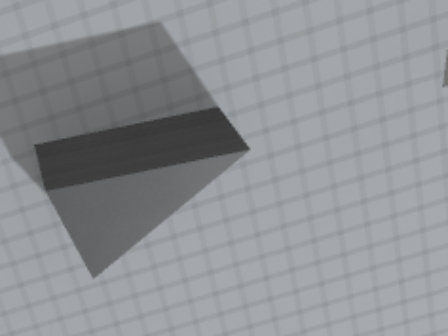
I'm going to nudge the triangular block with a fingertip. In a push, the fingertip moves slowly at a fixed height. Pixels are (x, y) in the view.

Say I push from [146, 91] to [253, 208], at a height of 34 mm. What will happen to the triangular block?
It slides, and turns clockwise by about 35° (seen from above).
